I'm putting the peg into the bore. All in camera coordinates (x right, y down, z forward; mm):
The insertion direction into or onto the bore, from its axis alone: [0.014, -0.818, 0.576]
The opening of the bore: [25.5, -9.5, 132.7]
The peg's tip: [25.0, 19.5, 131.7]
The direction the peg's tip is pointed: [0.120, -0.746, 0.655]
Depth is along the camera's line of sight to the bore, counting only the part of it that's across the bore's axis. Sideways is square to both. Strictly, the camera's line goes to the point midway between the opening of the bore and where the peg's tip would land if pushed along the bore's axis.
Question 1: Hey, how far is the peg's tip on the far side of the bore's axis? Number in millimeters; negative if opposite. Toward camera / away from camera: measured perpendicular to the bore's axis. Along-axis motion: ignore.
15.5

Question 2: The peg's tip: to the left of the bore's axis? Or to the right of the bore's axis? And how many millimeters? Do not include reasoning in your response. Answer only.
Left, 3.5 mm

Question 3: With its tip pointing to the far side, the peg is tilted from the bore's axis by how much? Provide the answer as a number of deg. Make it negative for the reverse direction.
7

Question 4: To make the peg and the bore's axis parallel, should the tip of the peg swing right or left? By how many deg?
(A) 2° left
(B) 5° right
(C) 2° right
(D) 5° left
D
